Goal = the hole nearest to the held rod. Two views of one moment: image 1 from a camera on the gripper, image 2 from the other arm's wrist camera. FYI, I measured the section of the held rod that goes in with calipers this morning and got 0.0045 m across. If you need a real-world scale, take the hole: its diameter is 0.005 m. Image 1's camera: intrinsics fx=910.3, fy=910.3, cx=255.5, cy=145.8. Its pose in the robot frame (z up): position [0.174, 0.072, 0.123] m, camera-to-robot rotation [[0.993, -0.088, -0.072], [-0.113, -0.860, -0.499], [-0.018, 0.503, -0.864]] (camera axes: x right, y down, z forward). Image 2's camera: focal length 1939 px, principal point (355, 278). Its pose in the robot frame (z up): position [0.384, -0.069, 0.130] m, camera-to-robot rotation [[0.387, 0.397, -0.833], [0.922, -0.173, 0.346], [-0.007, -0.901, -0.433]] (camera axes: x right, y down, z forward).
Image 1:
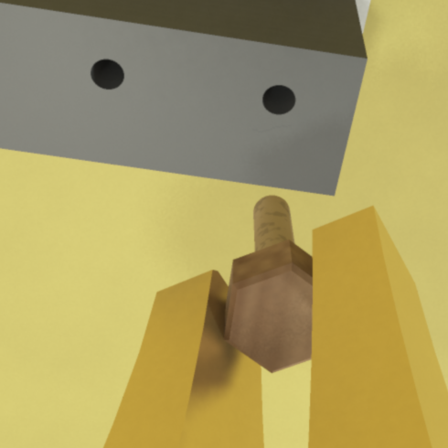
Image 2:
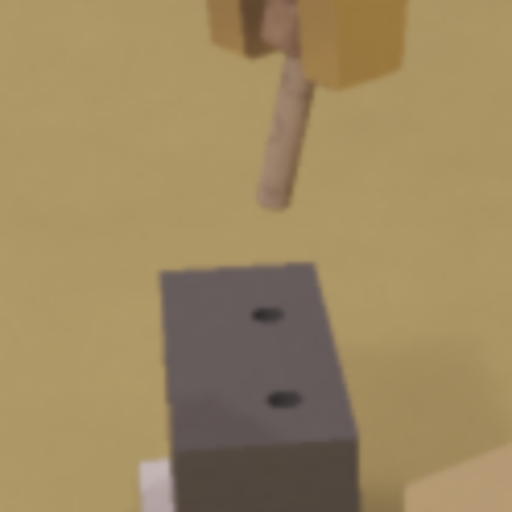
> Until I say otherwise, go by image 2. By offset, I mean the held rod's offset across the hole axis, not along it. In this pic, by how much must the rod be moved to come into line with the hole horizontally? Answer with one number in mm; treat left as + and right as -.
-1.0 mm
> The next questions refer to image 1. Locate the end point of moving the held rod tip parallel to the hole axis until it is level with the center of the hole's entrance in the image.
(272, 104)
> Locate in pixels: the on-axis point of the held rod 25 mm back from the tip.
(280, 307)
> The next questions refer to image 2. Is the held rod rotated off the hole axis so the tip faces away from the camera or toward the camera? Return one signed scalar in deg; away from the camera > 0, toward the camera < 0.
-1
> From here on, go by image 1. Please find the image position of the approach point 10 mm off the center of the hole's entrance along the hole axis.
(279, 132)
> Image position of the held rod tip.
(271, 210)
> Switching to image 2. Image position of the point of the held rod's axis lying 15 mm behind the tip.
(294, 97)
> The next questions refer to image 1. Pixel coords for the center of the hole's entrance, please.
(278, 99)
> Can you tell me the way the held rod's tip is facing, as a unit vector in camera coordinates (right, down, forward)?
[-0.02, -0.31, 0.95]
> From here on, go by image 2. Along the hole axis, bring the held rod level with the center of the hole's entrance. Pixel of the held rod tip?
(277, 396)
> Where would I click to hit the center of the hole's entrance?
(284, 399)
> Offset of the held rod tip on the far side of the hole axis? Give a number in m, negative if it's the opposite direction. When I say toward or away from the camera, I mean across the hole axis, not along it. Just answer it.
0.0008
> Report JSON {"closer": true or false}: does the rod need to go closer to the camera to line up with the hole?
{"closer": true}
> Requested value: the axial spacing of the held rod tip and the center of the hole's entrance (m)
0.0280 m
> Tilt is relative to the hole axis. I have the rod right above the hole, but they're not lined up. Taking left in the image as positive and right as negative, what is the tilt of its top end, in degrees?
-13°
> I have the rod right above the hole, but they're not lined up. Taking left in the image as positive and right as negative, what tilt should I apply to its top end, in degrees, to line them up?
13°
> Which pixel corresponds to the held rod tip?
(272, 205)
